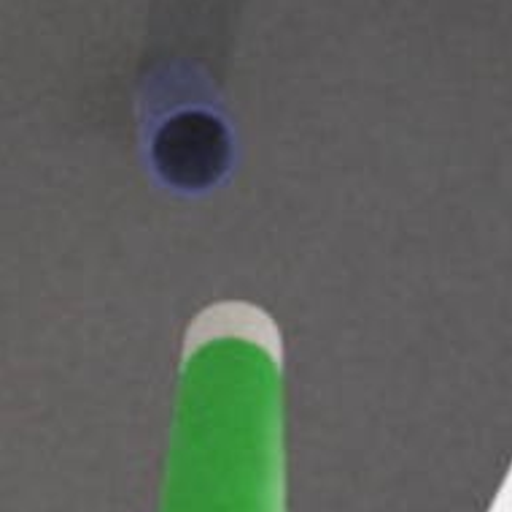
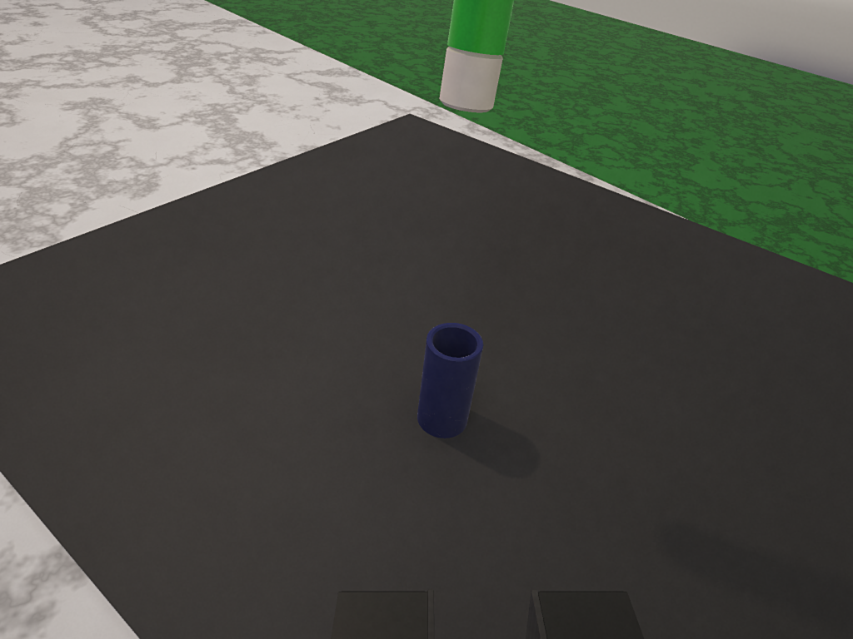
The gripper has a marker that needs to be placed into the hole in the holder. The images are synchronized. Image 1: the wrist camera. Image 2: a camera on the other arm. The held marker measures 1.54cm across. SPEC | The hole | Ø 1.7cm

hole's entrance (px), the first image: (192, 150)
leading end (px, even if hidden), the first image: (232, 343)
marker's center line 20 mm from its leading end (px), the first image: (229, 398)
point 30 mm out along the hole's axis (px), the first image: (204, 190)
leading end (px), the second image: (465, 106)
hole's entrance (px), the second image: (455, 340)
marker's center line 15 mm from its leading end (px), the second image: (475, 48)
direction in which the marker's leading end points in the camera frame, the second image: [-0.14, 0.84, 0.53]
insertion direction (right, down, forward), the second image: [-0.09, 0.76, 0.64]
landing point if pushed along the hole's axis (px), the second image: (435, 333)
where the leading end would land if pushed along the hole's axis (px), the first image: (188, 186)

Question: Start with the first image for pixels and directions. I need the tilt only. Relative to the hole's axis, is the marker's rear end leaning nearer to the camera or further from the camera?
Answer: nearer

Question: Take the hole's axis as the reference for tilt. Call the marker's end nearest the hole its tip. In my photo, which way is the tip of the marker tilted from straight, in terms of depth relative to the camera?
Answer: Away from the camera

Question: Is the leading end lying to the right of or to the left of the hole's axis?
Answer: left

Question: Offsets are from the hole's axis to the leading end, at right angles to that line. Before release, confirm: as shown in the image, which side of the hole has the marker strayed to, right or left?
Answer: Left

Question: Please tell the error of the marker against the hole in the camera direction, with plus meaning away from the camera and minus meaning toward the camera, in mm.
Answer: +7.7 mm

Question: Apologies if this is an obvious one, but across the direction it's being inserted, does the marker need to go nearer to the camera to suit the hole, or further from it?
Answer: nearer

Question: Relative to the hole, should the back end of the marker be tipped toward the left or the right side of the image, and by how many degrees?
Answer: Toward the right side, 8 degrees

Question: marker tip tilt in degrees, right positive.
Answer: 8
